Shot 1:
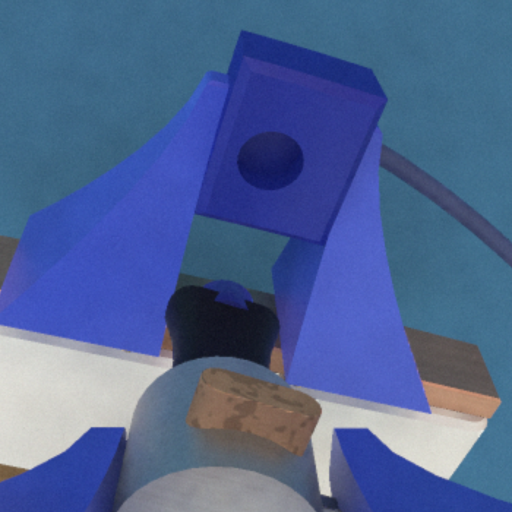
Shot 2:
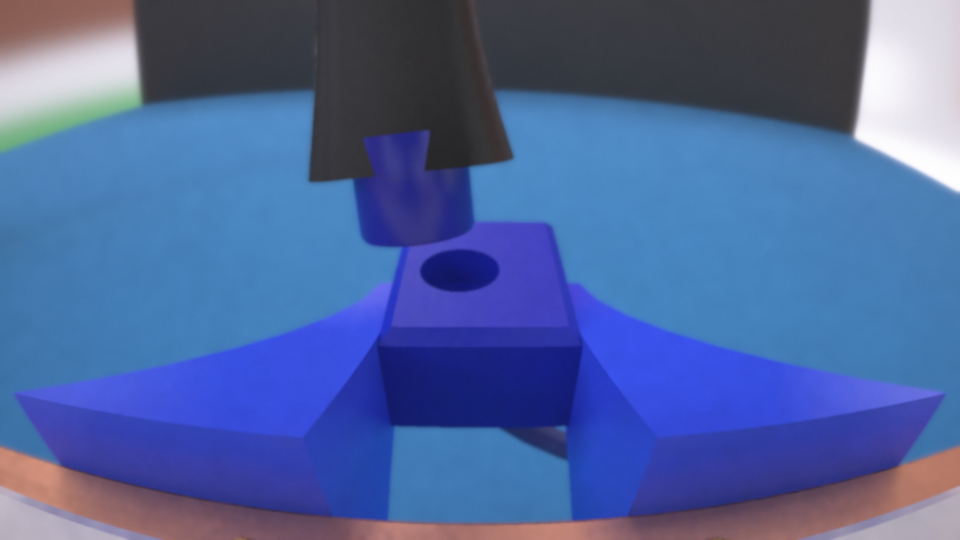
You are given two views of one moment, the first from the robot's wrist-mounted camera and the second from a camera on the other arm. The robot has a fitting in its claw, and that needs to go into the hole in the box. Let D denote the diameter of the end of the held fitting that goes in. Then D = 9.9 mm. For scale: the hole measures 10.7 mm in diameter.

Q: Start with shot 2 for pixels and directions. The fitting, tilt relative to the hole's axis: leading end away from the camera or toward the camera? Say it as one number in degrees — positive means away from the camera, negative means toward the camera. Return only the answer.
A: -15
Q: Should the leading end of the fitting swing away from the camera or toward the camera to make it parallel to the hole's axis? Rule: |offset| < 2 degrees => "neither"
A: away
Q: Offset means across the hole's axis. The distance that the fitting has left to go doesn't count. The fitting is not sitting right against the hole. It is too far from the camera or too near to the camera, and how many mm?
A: Too near to the camera, by 18.7 mm.
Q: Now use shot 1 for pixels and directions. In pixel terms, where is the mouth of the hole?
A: (270, 161)
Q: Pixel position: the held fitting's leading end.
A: (222, 308)
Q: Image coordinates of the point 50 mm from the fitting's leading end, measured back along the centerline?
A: (218, 507)
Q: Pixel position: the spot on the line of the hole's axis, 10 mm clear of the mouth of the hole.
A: (274, 191)
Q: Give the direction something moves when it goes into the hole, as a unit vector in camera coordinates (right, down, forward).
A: [0.00, -0.70, 0.71]
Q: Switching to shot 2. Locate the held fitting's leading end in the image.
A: (418, 231)
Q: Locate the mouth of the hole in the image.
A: (459, 269)
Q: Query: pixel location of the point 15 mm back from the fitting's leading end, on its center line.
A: (398, 55)
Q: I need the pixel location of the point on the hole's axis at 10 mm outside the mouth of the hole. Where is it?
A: (458, 201)
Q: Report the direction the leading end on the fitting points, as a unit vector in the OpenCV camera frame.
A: [0.09, 0.95, 0.31]
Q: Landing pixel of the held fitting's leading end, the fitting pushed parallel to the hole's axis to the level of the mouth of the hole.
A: (428, 367)
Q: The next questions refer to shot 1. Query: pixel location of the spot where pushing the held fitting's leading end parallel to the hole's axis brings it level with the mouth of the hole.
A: (222, 251)
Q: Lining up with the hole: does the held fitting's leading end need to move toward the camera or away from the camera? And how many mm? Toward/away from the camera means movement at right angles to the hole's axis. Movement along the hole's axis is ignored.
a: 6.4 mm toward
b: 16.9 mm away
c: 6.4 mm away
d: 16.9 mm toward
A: d
